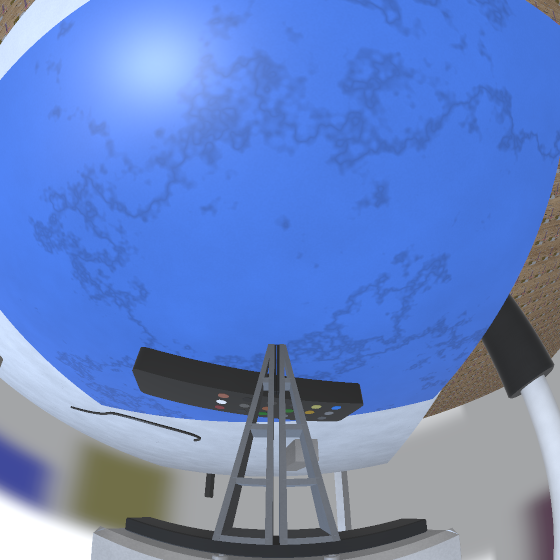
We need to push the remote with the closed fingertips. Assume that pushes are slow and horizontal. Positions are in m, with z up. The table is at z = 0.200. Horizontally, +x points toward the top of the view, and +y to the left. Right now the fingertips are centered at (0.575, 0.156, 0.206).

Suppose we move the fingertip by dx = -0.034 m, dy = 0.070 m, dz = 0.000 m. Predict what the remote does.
It slides, and turns counterclockwise by about 10° (seen from above).

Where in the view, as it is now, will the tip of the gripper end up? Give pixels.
(171, 371)

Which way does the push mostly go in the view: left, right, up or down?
left

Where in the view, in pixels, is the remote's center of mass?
(250, 395)

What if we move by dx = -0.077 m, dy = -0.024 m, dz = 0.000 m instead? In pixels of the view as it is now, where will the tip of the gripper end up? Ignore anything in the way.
(308, 401)
